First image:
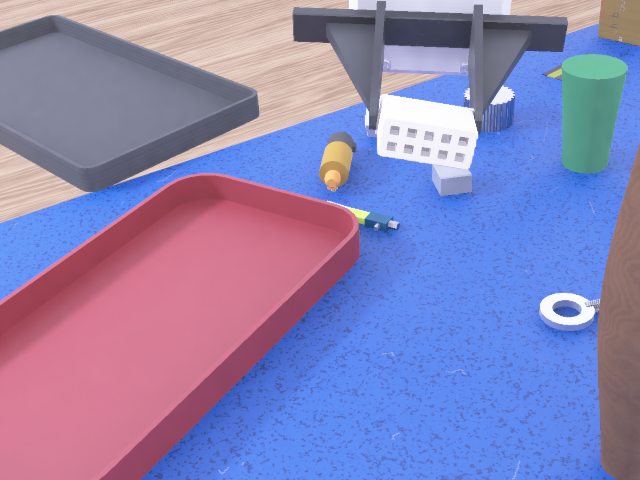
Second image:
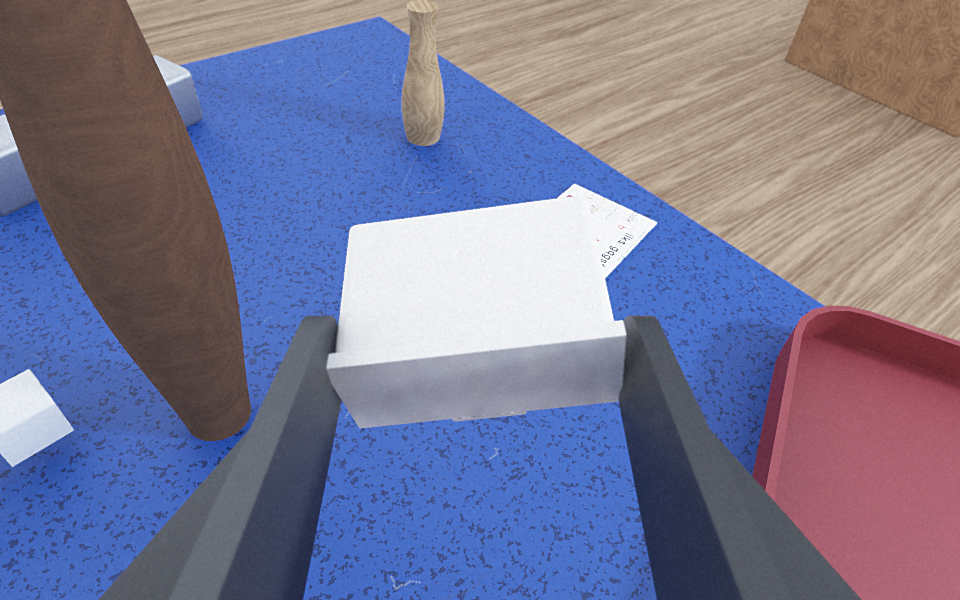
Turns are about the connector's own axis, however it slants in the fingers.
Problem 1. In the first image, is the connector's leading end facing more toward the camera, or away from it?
Toward

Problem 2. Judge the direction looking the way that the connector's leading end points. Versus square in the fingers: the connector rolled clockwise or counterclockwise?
Counterclockwise

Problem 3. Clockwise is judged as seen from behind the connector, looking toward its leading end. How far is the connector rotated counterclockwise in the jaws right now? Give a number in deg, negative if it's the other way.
+7.9

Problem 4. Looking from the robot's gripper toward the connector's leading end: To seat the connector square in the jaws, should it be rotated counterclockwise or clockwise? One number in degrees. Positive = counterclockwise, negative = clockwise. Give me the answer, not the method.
-7.9

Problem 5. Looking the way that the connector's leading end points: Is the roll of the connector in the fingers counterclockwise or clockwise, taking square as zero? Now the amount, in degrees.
7.9° counterclockwise
